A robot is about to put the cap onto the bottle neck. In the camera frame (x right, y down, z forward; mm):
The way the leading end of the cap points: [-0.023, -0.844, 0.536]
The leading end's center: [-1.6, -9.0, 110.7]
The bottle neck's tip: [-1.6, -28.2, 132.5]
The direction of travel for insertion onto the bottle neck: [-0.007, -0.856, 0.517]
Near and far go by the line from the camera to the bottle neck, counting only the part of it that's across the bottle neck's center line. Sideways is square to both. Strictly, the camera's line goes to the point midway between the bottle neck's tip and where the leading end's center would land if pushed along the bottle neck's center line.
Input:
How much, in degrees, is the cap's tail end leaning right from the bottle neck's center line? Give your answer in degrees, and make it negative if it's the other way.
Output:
1
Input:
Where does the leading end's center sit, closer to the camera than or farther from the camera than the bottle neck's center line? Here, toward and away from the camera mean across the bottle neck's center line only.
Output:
Closer
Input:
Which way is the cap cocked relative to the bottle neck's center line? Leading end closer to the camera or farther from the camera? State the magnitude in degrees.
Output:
Farther, 1°
